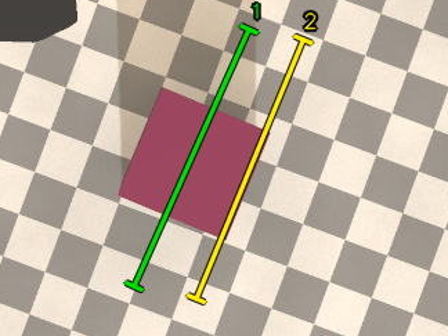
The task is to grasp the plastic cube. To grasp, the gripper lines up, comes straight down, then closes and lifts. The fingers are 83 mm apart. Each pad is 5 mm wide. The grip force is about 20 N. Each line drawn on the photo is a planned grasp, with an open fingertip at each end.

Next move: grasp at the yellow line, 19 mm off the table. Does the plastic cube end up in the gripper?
Yes.
